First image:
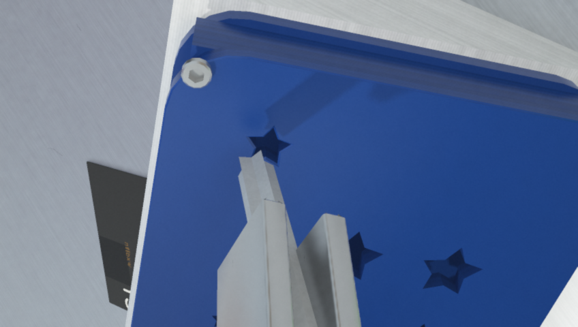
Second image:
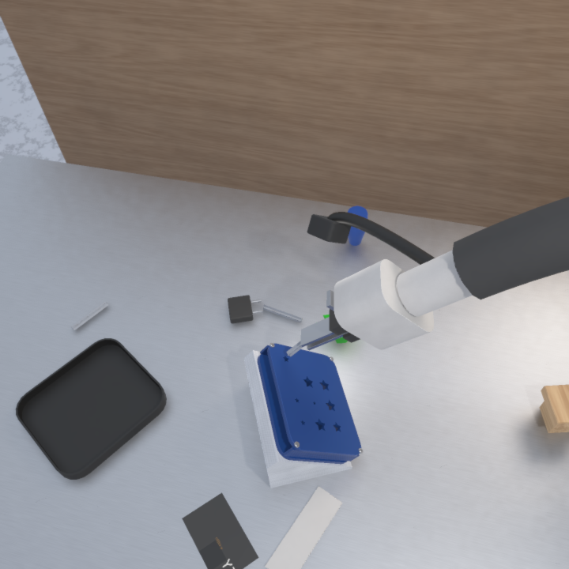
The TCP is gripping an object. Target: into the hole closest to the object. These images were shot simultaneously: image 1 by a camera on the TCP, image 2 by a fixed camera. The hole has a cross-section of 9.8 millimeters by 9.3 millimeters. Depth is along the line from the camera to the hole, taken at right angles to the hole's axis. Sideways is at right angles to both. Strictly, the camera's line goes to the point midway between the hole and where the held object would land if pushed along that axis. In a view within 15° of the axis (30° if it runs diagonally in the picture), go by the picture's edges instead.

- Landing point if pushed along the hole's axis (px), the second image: (283, 358)
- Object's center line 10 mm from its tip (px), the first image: (260, 191)
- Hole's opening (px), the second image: (286, 358)
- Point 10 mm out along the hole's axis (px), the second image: (291, 354)
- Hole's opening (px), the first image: (268, 147)
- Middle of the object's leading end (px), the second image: (288, 354)
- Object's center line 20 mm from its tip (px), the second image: (299, 345)
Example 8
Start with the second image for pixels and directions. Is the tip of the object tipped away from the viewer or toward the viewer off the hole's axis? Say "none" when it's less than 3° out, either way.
Toward
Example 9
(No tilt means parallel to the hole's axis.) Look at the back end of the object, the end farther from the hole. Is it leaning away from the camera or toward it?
Away
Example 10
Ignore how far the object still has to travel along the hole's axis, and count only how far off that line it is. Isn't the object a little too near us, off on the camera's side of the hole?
Yes
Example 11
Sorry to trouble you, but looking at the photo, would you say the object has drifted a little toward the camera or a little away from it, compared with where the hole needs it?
toward
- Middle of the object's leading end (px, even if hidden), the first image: (253, 164)
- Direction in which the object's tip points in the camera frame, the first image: [-0.17, -0.53, 0.83]
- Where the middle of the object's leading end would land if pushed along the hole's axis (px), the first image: (253, 142)
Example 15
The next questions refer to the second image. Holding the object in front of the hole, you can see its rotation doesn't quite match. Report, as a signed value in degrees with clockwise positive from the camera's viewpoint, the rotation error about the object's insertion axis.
+9 degrees
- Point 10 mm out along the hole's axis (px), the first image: (269, 172)
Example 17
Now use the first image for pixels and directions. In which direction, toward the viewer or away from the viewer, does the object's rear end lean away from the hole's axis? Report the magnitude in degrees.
Toward, 1°
